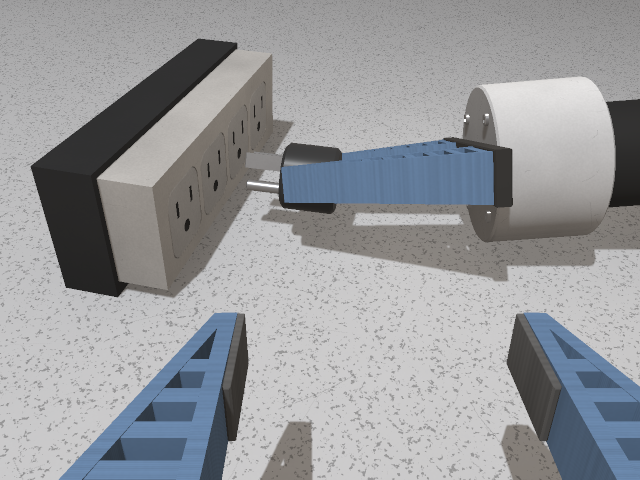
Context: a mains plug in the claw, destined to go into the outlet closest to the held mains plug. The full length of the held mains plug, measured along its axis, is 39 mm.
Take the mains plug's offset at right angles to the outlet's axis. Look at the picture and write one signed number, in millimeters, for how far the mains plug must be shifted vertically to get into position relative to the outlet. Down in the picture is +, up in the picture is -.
+3 mm
